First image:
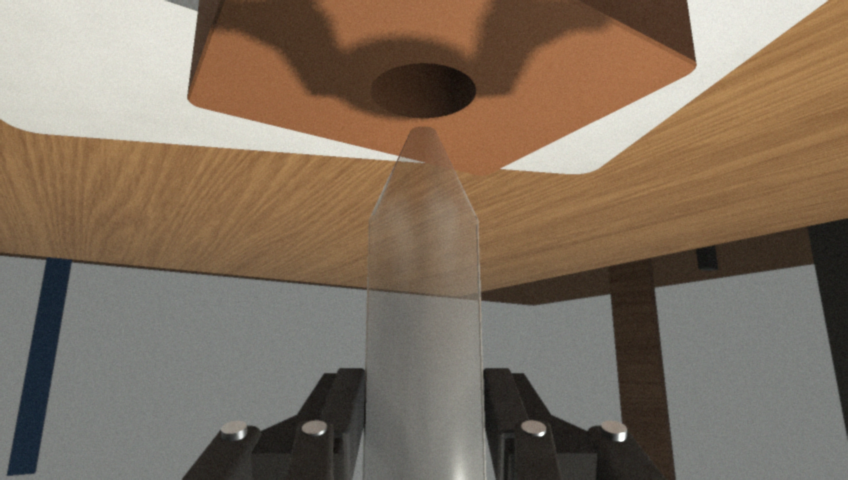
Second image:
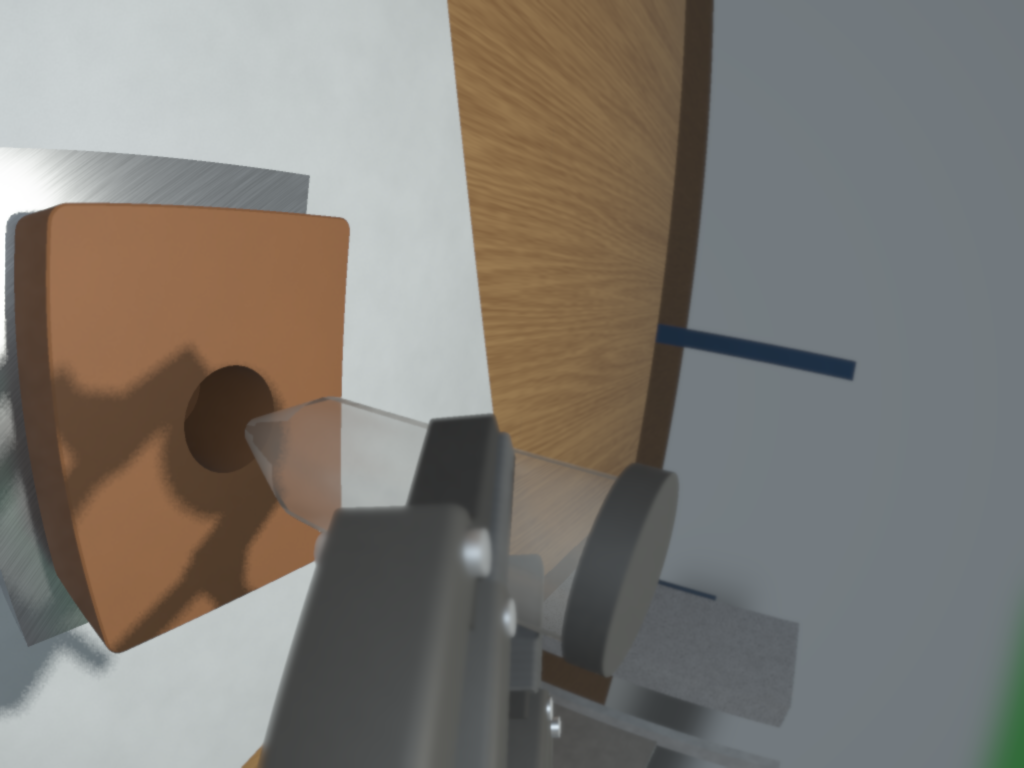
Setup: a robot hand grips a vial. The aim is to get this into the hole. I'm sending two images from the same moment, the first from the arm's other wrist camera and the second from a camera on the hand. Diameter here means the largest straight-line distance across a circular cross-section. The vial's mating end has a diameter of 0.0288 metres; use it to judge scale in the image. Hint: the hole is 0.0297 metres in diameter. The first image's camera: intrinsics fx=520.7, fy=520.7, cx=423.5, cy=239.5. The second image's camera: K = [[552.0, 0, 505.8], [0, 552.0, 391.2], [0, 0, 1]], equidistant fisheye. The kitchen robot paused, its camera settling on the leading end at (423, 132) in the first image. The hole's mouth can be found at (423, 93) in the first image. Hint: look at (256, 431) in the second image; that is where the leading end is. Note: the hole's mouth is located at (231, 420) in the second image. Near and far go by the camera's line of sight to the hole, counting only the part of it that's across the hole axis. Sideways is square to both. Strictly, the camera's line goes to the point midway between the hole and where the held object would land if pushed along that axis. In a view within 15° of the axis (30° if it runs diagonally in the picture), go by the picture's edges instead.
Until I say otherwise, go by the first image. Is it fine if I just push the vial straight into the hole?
Yes. It's lined up and straight, so guide it straight in.

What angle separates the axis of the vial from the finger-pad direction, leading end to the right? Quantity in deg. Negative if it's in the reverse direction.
0
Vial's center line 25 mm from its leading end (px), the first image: (423, 219)
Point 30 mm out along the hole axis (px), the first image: (423, 194)
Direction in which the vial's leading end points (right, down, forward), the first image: [0.00, -0.97, 0.25]
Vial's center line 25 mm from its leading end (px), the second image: (320, 459)
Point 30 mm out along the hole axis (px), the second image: (300, 450)
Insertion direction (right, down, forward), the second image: [-0.86, -0.20, 0.46]
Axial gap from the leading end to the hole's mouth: 11.9 mm
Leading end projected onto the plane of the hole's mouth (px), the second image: (231, 420)
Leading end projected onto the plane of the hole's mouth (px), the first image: (423, 93)
